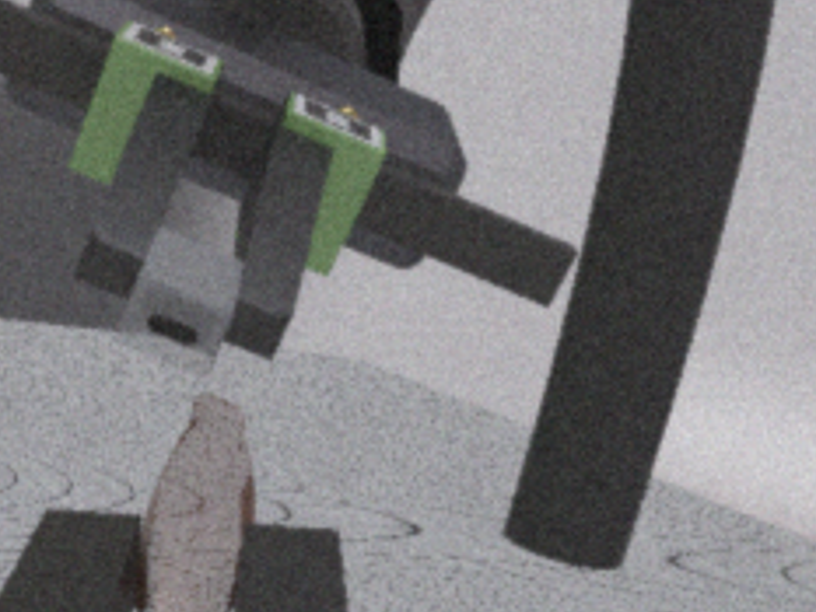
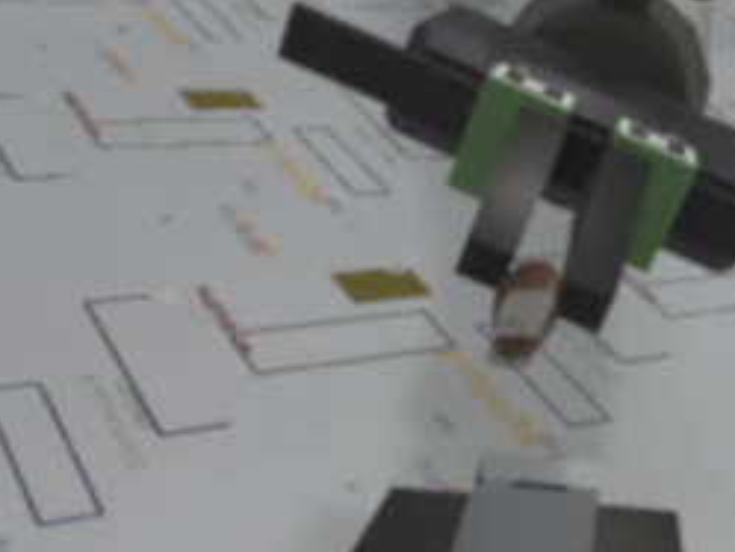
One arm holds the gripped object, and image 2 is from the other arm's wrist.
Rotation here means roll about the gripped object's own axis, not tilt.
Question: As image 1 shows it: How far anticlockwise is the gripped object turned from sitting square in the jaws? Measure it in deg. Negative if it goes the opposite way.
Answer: -21.1
